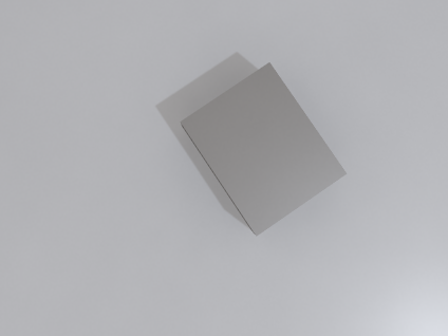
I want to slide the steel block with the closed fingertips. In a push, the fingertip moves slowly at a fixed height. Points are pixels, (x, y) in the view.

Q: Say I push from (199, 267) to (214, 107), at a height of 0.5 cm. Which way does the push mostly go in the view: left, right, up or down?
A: up

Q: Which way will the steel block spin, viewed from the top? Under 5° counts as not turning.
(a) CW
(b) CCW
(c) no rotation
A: a
